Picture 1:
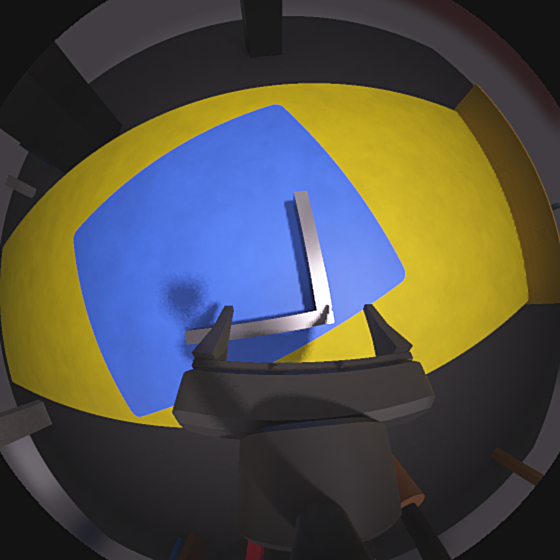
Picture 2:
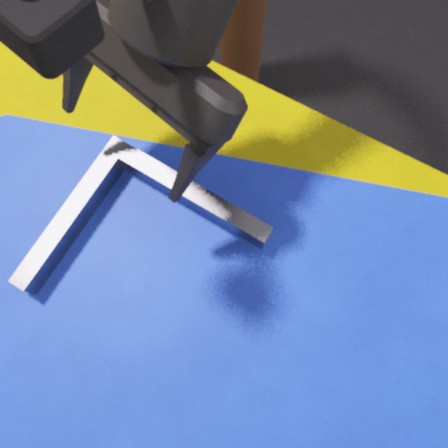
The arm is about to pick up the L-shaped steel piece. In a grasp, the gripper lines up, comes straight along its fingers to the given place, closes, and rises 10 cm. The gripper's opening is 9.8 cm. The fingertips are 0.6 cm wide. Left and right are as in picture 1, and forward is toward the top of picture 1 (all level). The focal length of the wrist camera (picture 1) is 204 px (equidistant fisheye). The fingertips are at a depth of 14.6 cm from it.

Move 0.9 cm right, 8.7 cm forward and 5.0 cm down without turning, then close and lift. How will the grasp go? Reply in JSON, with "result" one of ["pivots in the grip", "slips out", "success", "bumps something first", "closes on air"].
{"result": "slips out"}

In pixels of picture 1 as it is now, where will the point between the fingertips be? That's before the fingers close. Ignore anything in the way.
(303, 220)

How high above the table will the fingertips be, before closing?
2.6 cm
